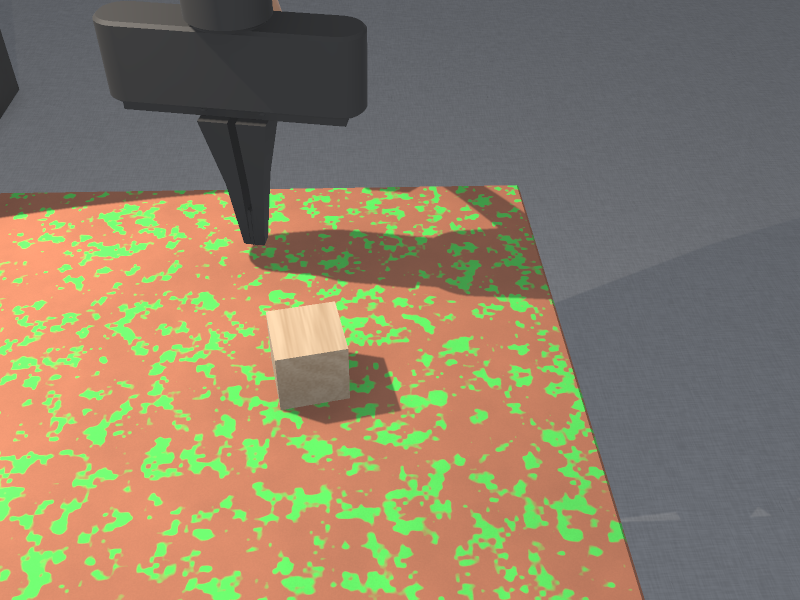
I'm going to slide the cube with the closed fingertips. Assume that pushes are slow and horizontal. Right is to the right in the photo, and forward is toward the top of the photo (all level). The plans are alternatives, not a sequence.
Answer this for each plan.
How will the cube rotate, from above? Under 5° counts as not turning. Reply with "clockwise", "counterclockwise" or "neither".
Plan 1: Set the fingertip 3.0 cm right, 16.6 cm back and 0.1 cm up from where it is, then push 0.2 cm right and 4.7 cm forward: clockwise
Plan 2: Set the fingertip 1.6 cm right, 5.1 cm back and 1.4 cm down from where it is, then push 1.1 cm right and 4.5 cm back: counterclockwise
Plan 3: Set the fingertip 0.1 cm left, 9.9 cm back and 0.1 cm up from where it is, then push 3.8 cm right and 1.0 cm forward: clockwise
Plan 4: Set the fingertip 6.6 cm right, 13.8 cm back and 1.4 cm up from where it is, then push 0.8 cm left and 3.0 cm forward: counterclockwise
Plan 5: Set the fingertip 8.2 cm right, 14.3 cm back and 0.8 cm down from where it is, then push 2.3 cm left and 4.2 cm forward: counterclockwise
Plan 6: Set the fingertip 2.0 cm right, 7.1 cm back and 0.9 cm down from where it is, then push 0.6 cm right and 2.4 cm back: counterclockwise
